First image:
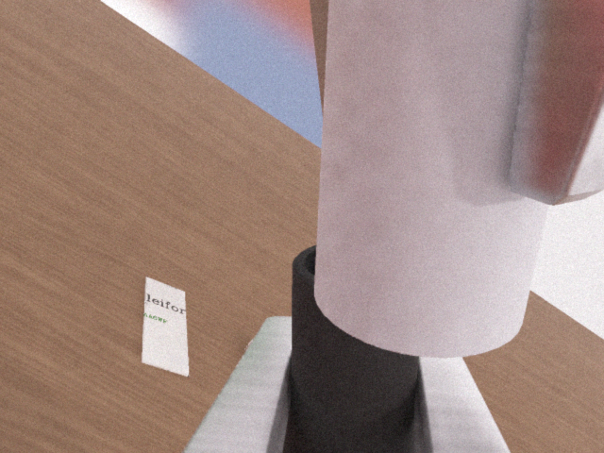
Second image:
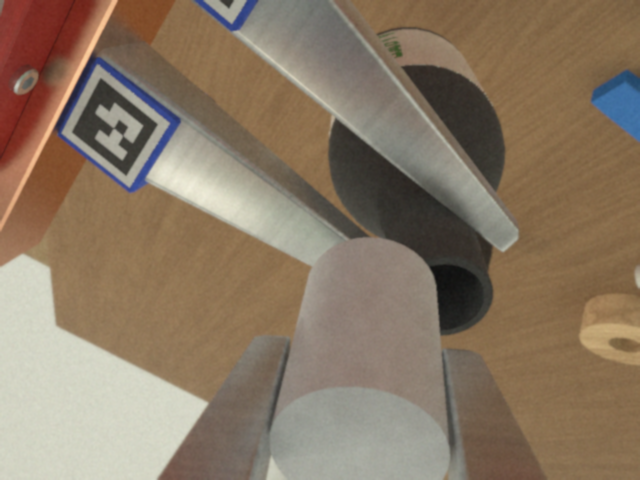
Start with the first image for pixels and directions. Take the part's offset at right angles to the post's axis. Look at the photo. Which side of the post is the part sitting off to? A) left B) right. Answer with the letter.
B
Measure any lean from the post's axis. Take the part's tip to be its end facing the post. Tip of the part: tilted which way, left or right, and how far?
2° to the left
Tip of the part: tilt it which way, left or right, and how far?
2° to the right
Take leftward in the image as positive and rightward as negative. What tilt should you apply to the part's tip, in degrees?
-2°
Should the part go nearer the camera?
No
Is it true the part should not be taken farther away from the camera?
No
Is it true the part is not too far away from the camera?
Yes
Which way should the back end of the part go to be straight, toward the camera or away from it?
Away from the camera, by 3°.
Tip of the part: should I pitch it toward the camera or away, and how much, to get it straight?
Toward, 3°
